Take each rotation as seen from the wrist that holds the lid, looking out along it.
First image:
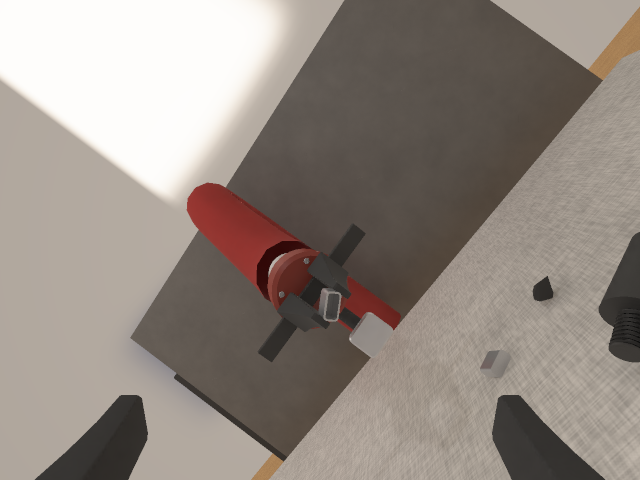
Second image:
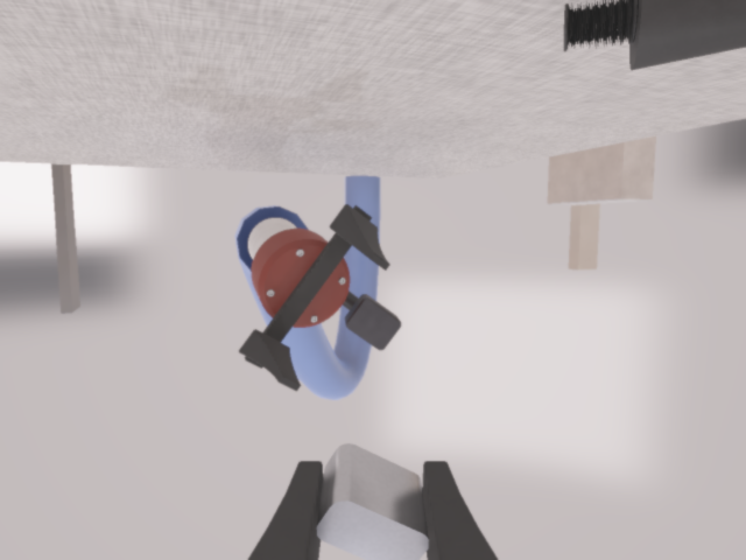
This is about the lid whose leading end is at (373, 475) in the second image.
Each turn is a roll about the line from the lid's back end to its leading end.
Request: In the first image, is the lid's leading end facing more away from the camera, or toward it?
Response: toward
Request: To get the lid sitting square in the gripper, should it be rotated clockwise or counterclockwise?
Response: counterclockwise
